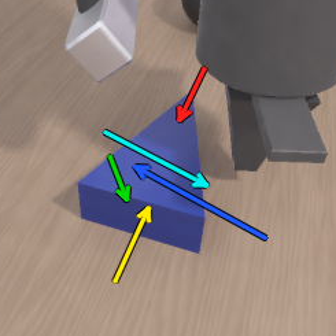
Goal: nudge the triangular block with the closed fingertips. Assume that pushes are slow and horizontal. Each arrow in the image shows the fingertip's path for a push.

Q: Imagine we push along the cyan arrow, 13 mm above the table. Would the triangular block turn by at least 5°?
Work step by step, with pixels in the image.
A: The push goes from (105, 132) to (206, 185).
In the image, it goes mostly right.
The center of mass is at (159, 174).
The push's line passes above the center of mass.
Pushing right, above the center of mass, turns it clockwise.
Answer: Yes.
